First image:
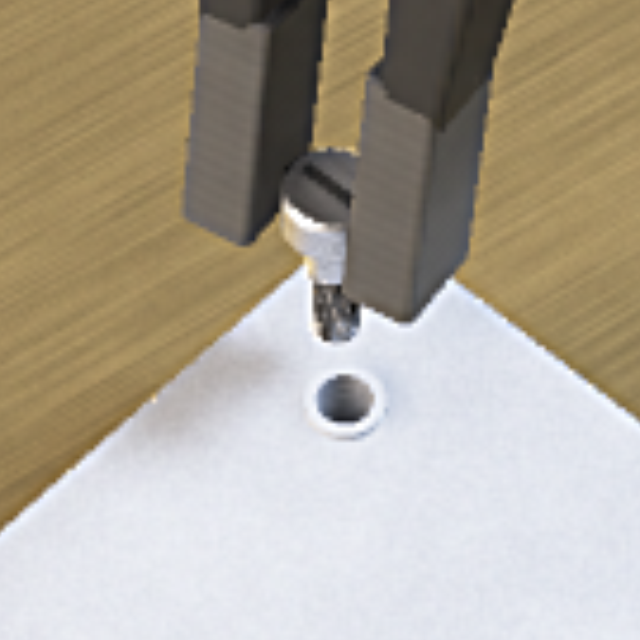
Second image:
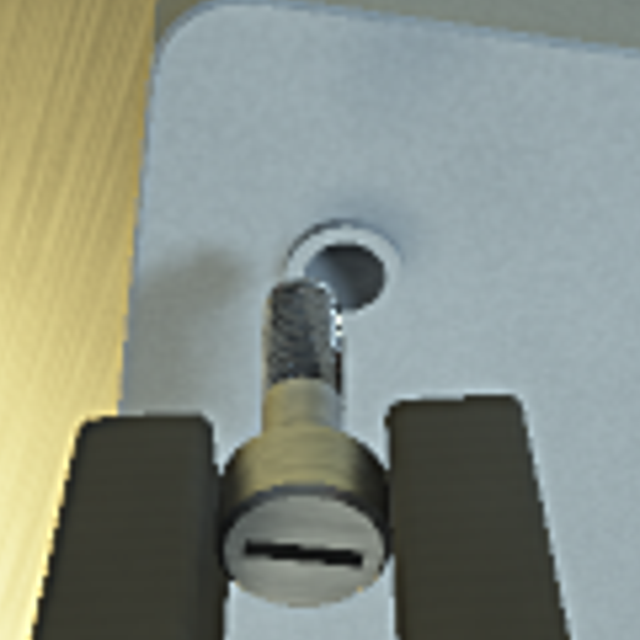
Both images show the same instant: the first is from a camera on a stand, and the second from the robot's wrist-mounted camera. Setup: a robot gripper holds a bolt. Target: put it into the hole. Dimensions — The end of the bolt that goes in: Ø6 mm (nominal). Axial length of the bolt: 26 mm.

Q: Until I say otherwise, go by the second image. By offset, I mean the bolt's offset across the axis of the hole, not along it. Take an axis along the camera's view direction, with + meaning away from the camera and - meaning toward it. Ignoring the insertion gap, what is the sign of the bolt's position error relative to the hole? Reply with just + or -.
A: -

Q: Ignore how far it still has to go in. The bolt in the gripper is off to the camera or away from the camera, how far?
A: To the camera, 3.2 mm.

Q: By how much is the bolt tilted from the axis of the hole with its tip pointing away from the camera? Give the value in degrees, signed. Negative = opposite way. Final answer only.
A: -0.1

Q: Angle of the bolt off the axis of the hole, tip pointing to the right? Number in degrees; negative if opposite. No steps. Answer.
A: 0.2
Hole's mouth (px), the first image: (344, 399)
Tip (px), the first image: (334, 324)
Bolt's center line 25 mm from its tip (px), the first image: (330, 189)
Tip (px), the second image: (302, 308)
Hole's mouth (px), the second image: (344, 278)
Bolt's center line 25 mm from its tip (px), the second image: (303, 546)
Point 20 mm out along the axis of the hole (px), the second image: (351, 446)
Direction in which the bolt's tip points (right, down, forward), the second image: [0.00, -0.75, 0.66]
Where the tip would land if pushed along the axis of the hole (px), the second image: (301, 245)
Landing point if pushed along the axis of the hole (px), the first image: (335, 366)

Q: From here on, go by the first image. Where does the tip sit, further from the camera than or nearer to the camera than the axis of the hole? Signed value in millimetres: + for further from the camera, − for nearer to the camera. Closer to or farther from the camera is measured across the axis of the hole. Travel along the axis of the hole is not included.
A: 4.5

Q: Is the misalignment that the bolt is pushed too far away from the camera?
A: Yes
